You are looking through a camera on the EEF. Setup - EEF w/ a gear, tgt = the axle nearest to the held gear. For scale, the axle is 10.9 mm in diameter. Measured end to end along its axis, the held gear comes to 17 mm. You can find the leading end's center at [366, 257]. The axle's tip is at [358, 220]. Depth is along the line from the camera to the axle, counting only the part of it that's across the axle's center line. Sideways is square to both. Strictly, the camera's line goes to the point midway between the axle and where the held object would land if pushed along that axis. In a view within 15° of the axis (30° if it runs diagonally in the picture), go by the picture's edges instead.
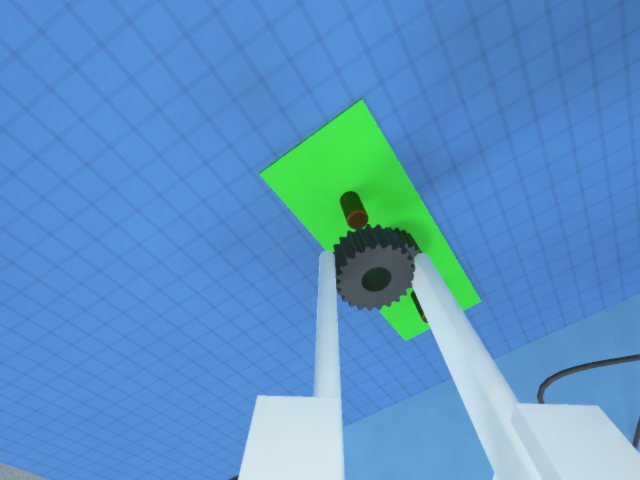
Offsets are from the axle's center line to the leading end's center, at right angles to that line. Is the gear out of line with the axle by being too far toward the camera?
No
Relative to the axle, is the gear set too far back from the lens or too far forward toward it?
Too far back from the lens, 6.7 mm.
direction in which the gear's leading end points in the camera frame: [-0.12, -0.51, 0.85]
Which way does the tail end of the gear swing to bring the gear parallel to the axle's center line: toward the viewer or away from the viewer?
away
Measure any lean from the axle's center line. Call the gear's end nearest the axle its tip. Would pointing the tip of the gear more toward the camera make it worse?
No
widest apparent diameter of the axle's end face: 19 px
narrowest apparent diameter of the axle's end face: 16 px
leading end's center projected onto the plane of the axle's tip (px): [357, 233]
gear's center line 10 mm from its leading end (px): [372, 269]
